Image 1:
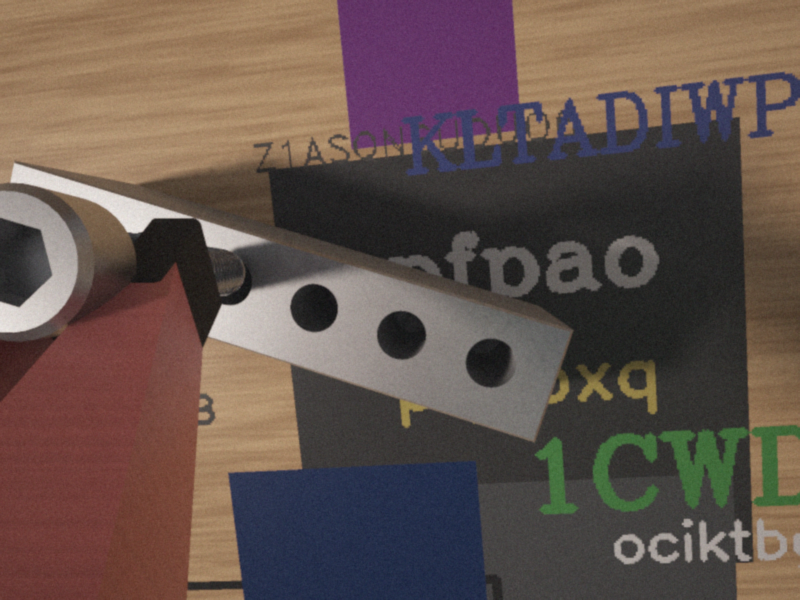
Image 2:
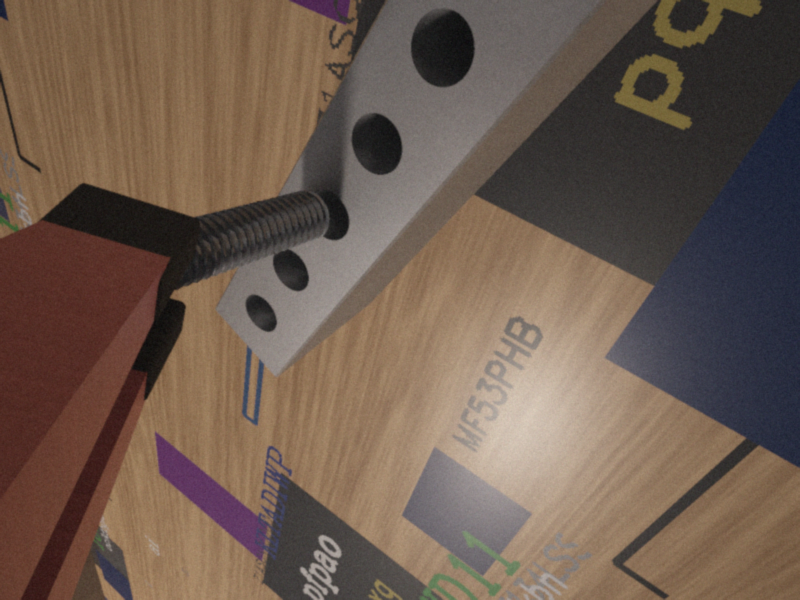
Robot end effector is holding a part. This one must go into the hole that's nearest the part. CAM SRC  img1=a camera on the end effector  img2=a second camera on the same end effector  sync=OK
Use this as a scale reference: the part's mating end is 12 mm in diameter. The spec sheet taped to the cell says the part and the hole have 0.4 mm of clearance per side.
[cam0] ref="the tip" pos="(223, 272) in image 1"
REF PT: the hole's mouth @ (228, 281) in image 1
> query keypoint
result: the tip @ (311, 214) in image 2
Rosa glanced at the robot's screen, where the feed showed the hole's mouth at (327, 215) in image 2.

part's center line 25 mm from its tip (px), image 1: (182, 270)
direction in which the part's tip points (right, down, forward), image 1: [0.00, -0.04, 1.00]
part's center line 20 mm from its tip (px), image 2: (245, 234)
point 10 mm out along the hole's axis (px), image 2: (300, 229)
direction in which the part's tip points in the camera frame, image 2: [0.54, -0.33, 0.77]
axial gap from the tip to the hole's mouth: 3.2 mm
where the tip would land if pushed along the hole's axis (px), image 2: (319, 210)
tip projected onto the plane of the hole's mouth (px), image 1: (228, 272)
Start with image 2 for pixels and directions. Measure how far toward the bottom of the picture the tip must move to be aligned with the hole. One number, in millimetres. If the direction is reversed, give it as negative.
+2.0
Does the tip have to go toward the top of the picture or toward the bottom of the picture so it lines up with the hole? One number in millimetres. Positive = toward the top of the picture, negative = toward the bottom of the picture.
-2.0
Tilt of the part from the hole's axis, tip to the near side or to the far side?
far side
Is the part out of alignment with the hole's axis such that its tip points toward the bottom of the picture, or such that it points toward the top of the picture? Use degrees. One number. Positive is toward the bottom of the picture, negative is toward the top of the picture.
+7
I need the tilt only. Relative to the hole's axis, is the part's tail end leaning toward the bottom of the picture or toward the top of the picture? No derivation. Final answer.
up
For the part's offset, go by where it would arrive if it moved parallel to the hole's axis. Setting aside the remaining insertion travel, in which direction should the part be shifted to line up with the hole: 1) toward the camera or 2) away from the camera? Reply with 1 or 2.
1
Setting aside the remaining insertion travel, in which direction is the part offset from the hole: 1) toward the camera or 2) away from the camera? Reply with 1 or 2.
2
